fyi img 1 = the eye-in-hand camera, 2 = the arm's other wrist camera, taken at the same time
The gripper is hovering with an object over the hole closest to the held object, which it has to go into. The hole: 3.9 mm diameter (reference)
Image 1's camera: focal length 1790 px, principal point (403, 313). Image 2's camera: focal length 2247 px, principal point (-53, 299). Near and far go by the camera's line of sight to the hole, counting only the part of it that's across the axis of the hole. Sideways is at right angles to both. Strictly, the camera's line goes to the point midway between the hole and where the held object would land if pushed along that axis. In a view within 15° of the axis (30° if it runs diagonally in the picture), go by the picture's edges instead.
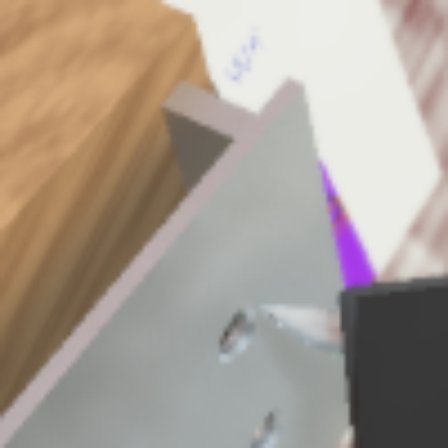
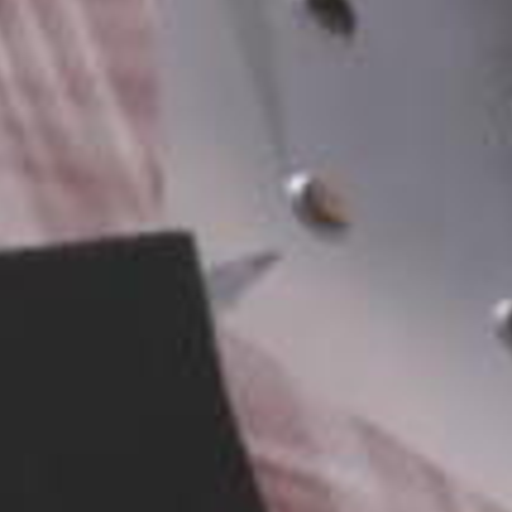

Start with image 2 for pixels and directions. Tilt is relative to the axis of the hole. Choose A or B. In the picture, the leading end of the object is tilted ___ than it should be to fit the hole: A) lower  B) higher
A
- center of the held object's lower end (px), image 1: (261, 307)
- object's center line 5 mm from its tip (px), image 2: (219, 288)
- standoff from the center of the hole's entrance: 2.0 mm
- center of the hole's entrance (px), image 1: (237, 335)
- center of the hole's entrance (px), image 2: (318, 209)
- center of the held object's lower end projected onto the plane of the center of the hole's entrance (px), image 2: (298, 236)
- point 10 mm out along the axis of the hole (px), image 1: (338, 386)

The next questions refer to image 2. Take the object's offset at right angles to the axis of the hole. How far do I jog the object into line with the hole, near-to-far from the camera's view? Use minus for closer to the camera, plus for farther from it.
-3.8 mm

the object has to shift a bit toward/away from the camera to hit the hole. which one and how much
toward, 3.8 mm
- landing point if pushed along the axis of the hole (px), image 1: (241, 297)
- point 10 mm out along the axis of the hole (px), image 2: (212, 296)
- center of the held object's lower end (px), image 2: (278, 253)
